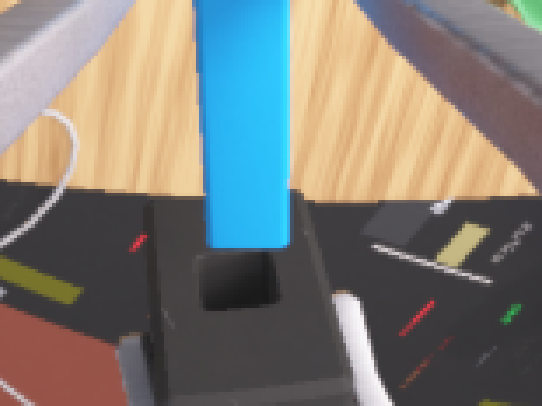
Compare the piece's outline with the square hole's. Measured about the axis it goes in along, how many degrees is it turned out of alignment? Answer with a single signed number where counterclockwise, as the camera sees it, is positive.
-8 degrees
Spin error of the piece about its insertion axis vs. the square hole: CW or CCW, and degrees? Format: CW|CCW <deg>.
CW 8
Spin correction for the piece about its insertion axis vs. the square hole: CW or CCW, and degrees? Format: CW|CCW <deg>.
CCW 8
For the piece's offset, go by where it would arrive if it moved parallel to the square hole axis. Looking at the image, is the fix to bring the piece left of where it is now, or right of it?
The fix is to bring it left.
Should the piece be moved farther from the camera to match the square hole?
Yes
